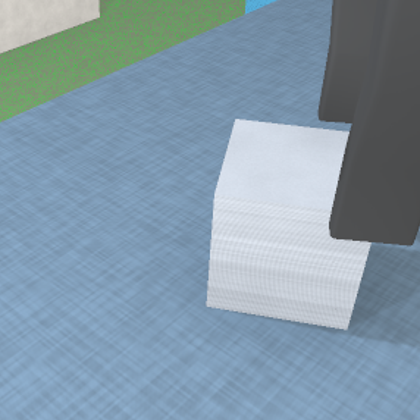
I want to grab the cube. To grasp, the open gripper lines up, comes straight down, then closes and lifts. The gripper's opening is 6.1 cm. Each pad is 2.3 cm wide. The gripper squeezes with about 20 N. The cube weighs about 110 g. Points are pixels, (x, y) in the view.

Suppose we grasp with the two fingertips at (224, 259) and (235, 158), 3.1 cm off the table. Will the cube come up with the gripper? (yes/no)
yes
